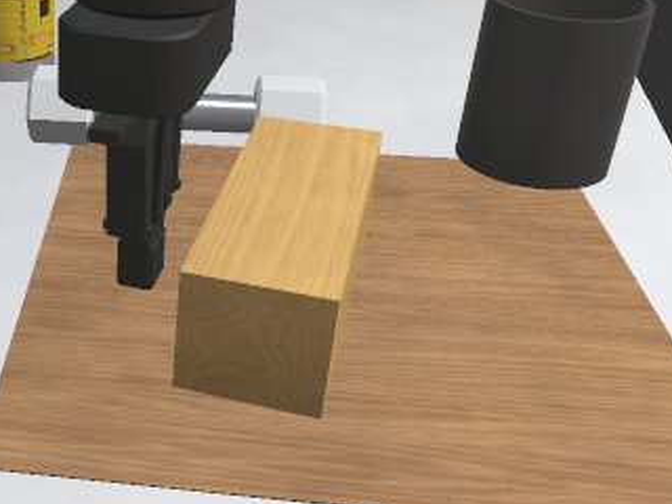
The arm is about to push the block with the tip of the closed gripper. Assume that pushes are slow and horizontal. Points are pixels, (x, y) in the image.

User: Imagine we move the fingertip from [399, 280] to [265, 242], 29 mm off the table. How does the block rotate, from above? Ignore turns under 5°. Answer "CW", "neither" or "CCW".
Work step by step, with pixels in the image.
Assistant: In the image, it goes mostly left.
The center of mass is at [286, 248].
The push's line passes through the center of mass.
Pushing left, through the center of mass, slides it with almost no turn.
Answer: neither
